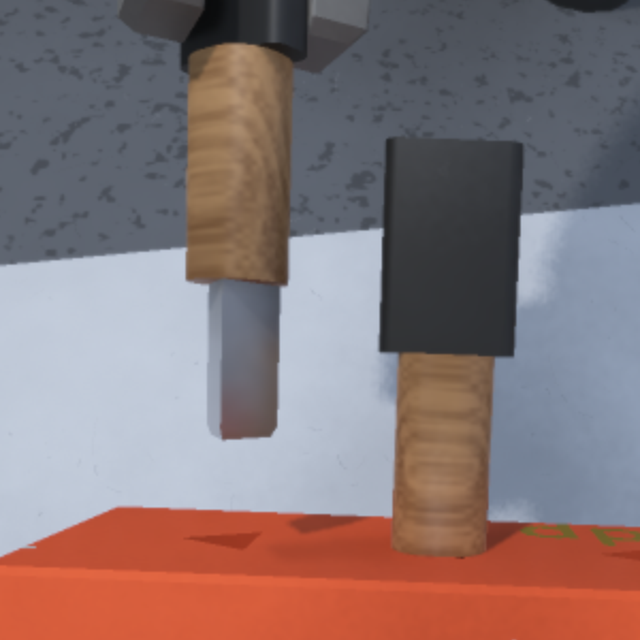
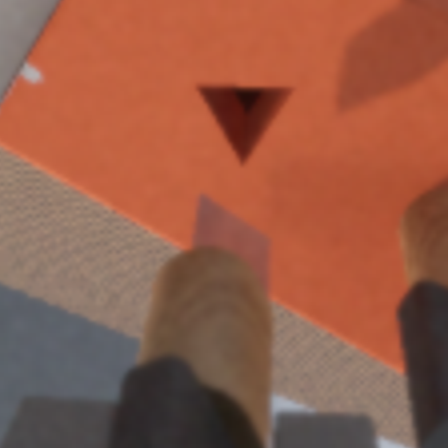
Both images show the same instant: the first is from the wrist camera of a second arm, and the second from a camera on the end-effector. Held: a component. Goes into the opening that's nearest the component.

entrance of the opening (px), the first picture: (229, 539)
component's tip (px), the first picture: (234, 437)
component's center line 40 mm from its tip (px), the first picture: (242, 11)
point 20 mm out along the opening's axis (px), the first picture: (232, 351)
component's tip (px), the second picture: (221, 229)
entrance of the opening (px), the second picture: (244, 113)
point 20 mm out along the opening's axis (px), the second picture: (236, 196)
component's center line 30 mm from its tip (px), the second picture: (201, 410)
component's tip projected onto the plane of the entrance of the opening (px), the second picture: (226, 179)
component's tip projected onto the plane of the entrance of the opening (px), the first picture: (232, 553)
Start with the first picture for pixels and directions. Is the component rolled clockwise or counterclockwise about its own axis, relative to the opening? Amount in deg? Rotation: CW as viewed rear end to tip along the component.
clockwise, 34°
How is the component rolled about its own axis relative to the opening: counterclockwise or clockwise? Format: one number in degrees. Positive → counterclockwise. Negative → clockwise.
-34
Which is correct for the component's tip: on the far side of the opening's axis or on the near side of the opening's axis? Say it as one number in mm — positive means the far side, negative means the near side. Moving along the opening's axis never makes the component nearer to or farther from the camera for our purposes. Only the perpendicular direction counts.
-6.6
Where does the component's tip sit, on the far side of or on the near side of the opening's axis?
near side
